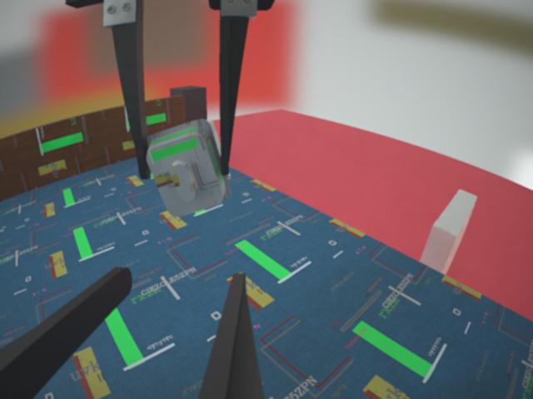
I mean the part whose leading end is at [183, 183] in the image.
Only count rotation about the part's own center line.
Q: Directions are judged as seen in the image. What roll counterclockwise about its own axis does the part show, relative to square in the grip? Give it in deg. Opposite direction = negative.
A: 15.0
